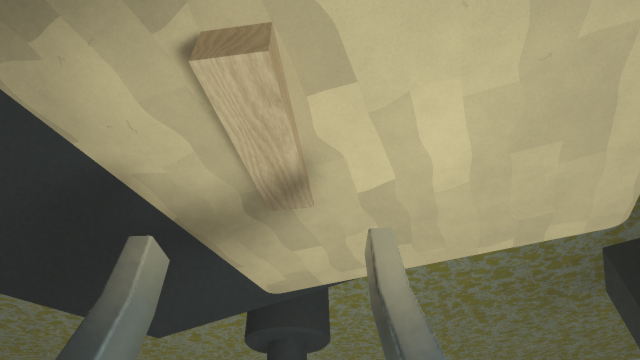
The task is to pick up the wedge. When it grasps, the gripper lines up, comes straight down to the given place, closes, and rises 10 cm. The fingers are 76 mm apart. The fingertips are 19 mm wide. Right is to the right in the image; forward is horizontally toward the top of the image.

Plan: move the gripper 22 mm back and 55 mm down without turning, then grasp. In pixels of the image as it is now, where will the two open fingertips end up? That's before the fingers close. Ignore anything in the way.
[204, 177] and [349, 172]

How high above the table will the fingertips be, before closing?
7 mm

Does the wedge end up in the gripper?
Yes
